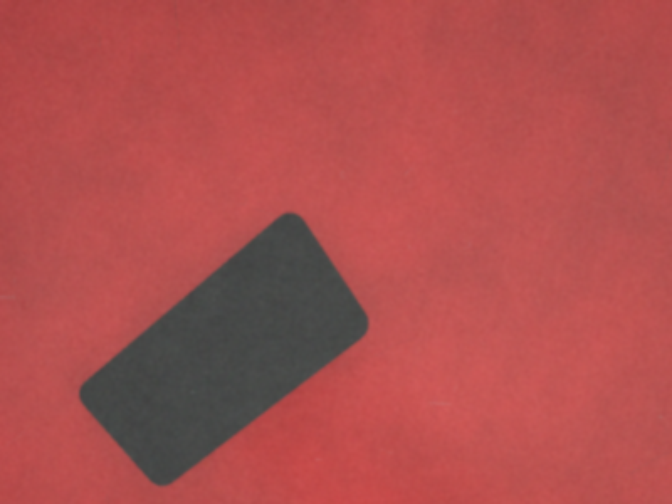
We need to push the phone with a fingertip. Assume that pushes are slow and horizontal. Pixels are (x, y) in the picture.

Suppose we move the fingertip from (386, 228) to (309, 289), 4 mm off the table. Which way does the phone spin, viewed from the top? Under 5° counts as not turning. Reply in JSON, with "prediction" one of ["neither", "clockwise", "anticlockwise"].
{"prediction": "neither"}
